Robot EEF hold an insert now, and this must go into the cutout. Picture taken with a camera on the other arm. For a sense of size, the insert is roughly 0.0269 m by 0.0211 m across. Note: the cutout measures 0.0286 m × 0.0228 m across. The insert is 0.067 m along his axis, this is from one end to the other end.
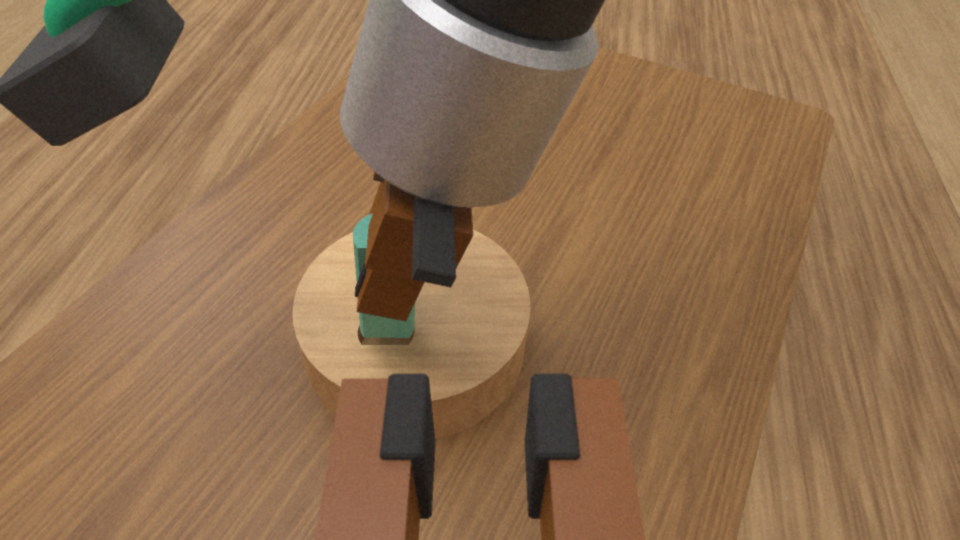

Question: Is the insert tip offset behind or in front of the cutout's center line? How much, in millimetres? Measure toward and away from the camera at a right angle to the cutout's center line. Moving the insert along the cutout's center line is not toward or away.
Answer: 0 mm
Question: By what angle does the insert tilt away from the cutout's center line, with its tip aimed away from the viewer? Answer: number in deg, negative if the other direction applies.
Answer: 3
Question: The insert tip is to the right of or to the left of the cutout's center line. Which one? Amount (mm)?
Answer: right, 1 mm
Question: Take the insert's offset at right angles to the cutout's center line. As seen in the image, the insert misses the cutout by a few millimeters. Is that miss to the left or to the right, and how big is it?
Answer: To the right, 1 mm
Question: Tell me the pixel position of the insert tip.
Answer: [387, 324]
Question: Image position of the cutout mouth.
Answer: [386, 331]
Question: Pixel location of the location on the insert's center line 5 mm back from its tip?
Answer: [387, 318]
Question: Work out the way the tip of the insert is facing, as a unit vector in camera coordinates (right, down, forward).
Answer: [-0.10, 0.63, 0.77]
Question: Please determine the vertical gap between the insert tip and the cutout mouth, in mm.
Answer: 5 mm
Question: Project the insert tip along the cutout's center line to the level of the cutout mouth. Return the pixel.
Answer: [388, 331]
